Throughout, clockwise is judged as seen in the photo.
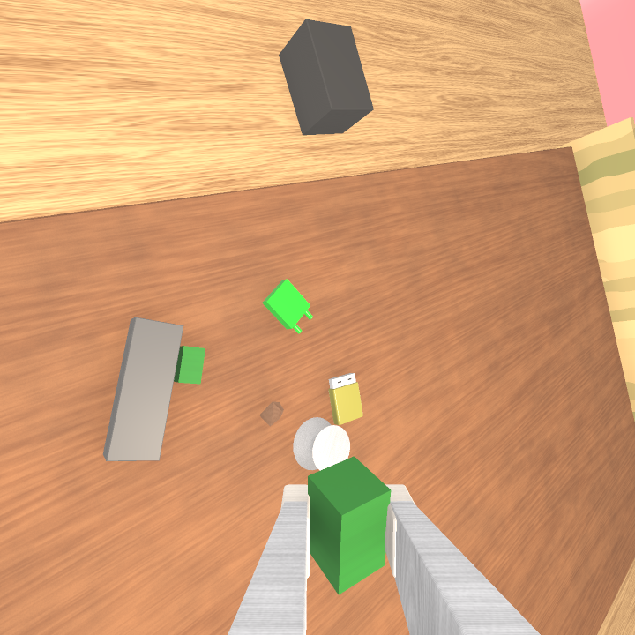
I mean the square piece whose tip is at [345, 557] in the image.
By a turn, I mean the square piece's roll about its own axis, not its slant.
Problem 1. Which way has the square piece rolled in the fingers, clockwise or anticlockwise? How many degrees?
31° anticlockwise
